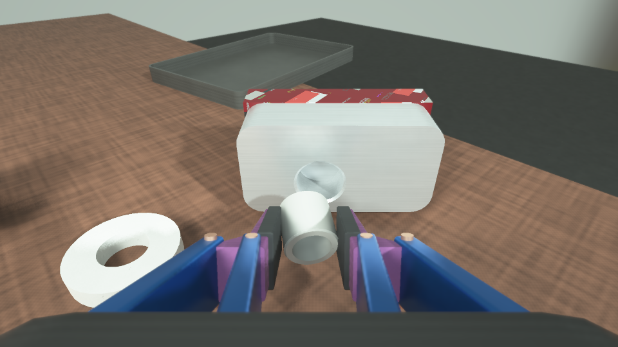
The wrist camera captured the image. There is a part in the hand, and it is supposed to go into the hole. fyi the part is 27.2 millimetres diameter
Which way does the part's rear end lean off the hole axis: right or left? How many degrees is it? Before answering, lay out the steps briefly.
Leading end at (303, 209)
20 mm back along its center line: (309, 238)
If it were straight, that would be at (303, 235)
The difference has a component of 6.7 px right
At about 2.02 px/mm, that's 6.7 / 2.02 = 3.3 mm
Its rear end leans asin(3.3 / 20) = 9° that way, so its leading end points left
Answer: right, 9°
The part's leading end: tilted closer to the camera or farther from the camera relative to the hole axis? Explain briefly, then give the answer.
Leading end at (303, 209)
20 mm back along its center line: (309, 238)
If it were straight, that would be at (303, 235)
The difference has a component of 3.5 px farther from the camera
At about 1.48 px/mm, that's 3.5 / 1.48 = 2.4 mm
Its rear end leans asin(2.4 / 20) = 7° that way, so its leading end points closer to the camera
Answer: closer
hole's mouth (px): (320, 183)
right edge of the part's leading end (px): (328, 206)
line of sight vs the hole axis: 35°
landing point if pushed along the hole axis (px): (304, 184)
